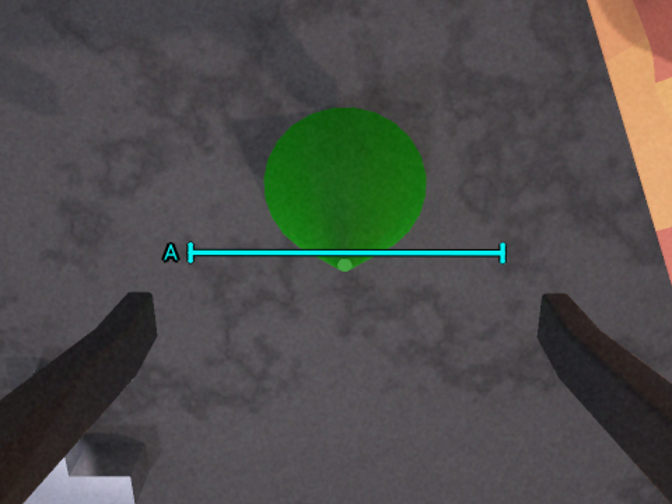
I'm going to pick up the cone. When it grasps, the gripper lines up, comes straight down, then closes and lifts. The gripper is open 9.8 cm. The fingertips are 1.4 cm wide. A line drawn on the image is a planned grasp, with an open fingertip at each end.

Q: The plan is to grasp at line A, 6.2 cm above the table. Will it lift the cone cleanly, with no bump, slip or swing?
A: Yes.
